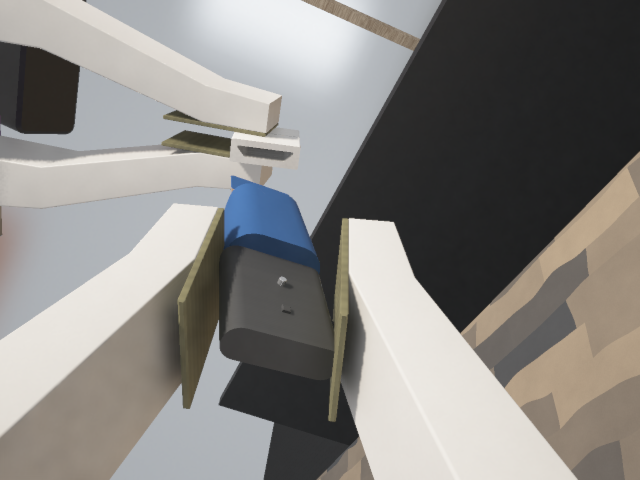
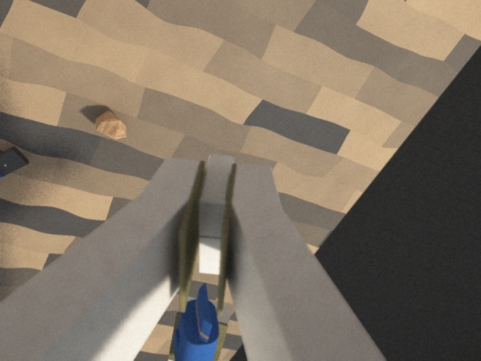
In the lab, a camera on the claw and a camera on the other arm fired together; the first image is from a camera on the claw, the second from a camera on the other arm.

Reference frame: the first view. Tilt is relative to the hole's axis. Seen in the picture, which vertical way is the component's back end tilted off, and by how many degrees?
Down, 9°
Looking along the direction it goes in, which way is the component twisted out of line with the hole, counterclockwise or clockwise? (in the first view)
It's twisted 15° clockwise out of line.
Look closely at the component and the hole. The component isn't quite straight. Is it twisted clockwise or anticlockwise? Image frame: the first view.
clockwise
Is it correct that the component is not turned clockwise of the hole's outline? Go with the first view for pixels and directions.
No
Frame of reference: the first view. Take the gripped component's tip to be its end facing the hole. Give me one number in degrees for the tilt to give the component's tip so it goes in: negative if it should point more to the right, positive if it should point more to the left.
-6°
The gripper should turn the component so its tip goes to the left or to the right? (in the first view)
So the tip goes to the right.
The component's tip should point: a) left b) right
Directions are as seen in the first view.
b
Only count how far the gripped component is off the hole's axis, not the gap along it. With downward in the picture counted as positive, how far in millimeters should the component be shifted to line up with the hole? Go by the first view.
-3 mm
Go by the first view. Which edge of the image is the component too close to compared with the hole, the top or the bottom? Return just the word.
bottom
